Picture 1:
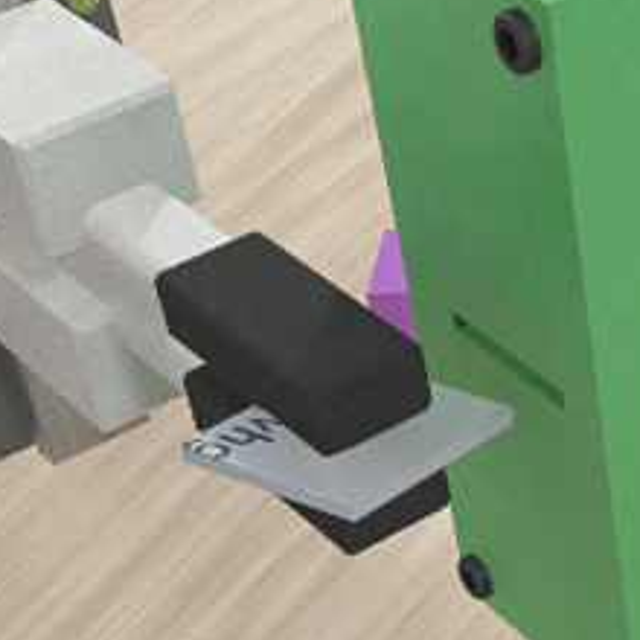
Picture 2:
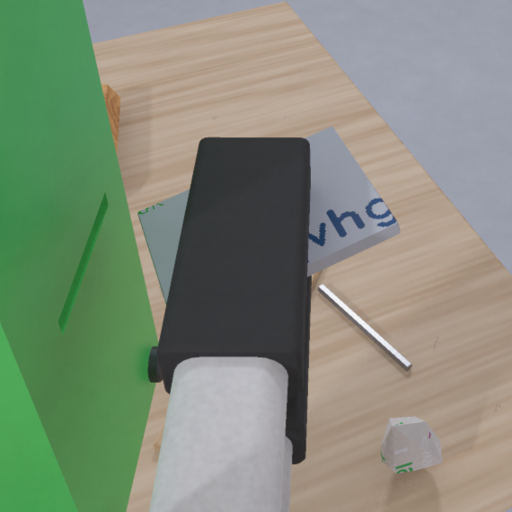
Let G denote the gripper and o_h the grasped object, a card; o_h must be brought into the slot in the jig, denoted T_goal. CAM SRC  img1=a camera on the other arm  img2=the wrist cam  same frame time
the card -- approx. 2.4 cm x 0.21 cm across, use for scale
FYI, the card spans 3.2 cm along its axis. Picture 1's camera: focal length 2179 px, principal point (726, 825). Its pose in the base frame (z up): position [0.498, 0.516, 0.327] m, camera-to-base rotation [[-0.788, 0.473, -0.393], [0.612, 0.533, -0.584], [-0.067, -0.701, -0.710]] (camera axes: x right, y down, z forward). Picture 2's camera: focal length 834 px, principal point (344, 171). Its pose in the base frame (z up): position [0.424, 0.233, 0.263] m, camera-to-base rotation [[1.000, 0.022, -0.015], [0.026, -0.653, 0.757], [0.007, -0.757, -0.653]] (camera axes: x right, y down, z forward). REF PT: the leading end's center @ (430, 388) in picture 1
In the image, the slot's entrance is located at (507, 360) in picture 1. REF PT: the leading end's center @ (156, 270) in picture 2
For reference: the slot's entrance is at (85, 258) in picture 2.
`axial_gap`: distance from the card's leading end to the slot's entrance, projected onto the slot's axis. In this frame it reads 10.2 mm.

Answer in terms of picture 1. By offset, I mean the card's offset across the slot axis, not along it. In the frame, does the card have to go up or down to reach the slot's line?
It has to go down in the frame.

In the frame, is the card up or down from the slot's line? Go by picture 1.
It's up from the line in the frame.

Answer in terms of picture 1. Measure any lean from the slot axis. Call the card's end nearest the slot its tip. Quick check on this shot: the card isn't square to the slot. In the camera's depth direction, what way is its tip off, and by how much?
Away from the camera, 27°

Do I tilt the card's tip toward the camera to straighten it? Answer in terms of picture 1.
Yes.

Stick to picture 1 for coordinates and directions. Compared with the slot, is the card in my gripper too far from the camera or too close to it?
It's too far from the camera.

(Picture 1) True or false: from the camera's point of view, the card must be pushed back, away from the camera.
False

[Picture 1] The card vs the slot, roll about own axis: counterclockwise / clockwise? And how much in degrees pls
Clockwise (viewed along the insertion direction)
0°

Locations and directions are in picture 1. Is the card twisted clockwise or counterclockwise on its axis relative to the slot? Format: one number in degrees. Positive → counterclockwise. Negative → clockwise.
0
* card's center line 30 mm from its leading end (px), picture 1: (276, 476)
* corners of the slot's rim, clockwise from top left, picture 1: (451, 310), (563, 392), (565, 411), (455, 329)
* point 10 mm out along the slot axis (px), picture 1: (439, 392)
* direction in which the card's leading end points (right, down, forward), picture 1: [0.48, -0.48, 0.74]
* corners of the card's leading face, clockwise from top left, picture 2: (136, 212), (142, 221), (178, 337), (172, 327)
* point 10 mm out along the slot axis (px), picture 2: (156, 260)
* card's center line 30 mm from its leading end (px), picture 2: (352, 181)
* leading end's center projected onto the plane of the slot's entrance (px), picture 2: (82, 268)
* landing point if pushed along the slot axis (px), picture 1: (500, 356)
